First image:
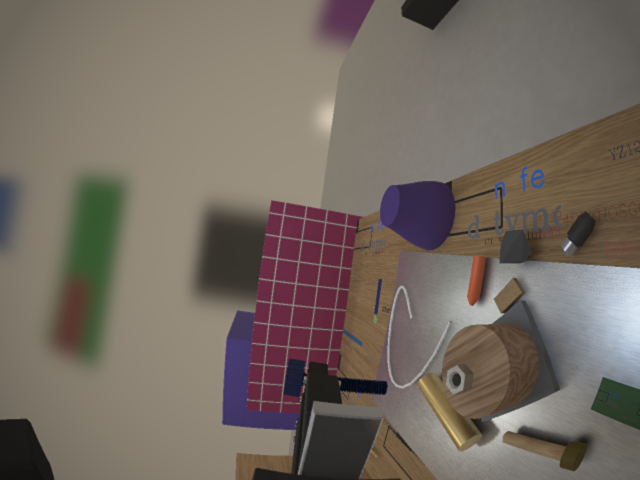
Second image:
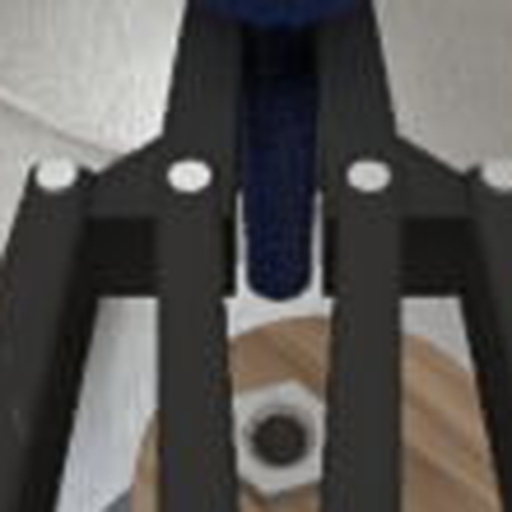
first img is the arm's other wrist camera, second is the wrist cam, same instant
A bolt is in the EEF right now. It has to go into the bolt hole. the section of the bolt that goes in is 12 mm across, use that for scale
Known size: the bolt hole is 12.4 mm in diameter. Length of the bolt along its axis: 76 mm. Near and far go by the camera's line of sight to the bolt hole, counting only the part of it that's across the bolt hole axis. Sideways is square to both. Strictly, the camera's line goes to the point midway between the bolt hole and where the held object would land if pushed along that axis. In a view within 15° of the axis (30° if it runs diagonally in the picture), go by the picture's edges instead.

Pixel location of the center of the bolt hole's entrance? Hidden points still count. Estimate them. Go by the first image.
(455, 380)

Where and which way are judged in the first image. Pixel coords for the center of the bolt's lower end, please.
(385, 388)

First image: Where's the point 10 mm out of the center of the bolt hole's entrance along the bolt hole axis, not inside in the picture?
(446, 381)

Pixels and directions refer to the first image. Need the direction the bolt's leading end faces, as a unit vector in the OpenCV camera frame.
[0.99, 0.17, 0.01]

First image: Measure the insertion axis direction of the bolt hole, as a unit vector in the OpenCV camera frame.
[0.96, 0.15, 0.22]

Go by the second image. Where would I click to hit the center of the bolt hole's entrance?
(279, 436)

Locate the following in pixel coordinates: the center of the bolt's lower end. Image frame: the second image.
(278, 277)

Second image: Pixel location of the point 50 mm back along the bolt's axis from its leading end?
(278, 45)

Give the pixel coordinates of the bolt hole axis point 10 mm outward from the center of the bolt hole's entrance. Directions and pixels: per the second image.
(279, 418)

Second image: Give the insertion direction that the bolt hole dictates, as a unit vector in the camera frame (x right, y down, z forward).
[0.00, 0.66, 0.75]

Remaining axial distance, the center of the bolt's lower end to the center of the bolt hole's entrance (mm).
72.6 mm

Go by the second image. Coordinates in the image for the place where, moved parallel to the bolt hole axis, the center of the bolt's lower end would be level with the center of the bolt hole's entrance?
(280, 436)

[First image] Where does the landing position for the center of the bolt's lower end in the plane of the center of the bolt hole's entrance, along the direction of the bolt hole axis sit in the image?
(455, 380)

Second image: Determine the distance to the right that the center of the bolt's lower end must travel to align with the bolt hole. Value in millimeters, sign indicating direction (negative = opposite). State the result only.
-0.1

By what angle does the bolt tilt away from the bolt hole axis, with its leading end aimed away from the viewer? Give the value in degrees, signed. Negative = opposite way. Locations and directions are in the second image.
-12

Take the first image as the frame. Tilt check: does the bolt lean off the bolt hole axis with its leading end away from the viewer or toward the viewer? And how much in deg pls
toward, 10°

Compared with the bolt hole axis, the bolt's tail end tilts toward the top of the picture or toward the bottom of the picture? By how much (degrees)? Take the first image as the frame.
up, 7°

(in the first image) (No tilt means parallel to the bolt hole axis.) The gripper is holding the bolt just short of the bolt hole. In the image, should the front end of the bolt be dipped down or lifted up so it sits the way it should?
up
